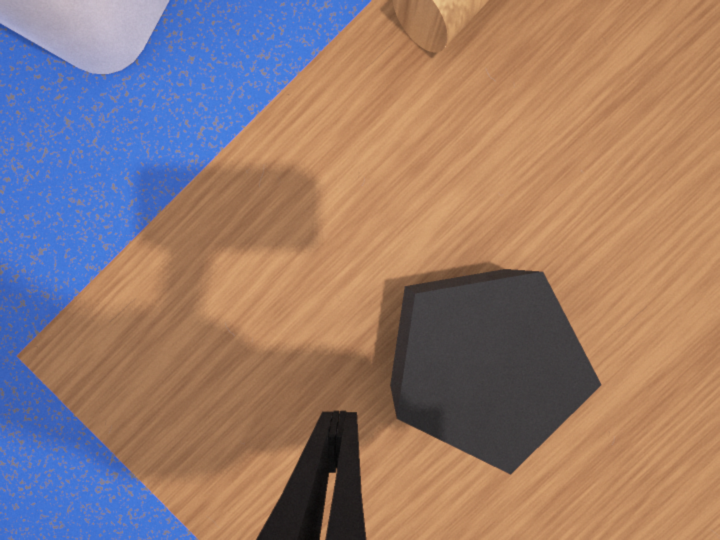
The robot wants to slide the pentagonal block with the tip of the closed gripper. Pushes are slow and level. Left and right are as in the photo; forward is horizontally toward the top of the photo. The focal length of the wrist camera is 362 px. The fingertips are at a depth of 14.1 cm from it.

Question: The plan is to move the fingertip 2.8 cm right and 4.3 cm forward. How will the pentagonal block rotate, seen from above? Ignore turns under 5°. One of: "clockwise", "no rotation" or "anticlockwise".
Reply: clockwise

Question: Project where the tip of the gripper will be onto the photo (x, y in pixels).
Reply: (411, 318)

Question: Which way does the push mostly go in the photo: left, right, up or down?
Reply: up

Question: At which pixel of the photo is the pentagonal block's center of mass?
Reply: (478, 356)
